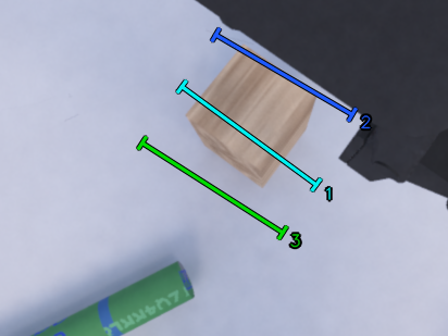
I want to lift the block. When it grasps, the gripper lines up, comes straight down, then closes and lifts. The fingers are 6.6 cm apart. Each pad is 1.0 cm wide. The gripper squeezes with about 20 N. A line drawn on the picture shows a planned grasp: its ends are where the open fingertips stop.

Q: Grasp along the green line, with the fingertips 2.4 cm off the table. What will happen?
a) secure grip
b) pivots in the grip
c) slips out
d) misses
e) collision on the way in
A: d
